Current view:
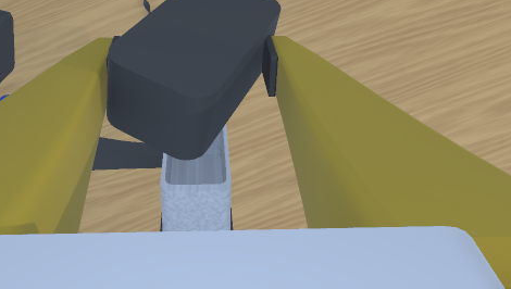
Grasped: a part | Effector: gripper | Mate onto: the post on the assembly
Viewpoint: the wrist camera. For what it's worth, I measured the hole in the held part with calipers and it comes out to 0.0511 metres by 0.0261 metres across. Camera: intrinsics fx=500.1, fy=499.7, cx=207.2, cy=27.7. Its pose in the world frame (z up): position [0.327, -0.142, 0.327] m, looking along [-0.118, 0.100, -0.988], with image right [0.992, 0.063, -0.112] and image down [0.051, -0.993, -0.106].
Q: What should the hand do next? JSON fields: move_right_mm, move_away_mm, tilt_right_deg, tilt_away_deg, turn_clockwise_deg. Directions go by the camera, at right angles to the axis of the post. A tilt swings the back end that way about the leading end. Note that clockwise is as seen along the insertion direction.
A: {"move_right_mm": 0.4, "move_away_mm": 24.1, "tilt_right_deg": -7, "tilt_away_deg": 11, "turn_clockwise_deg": -27}
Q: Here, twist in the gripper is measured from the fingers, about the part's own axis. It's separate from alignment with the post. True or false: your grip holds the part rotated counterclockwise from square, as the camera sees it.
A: False
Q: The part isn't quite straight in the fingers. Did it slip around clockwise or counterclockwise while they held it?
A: It slipped around clockwise, 29 degrees.
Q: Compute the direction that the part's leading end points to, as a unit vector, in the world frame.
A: [-0.16, -0.76, -0.63]
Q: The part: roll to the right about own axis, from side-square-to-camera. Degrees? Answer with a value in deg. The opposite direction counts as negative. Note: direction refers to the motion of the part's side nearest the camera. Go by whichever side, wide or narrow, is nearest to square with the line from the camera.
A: -22
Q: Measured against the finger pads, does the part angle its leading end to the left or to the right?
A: Left
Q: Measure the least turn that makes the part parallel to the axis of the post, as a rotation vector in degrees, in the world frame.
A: [-10, -5, 8]
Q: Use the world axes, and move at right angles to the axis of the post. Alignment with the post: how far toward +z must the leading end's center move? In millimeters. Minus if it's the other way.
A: -20.6
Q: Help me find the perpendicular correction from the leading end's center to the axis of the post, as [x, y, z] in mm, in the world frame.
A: [-3.4, 11.9, -20.6]
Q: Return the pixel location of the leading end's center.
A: (193, 85)
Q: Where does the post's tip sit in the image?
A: (196, 145)
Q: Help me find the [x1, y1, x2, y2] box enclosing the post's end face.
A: [159, 108, 231, 191]
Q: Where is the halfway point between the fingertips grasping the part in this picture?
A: (192, 53)
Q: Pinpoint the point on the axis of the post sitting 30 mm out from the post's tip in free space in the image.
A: (195, 75)
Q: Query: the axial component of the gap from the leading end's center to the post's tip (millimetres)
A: 40.3 mm
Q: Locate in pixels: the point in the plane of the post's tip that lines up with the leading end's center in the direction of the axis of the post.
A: (195, 189)
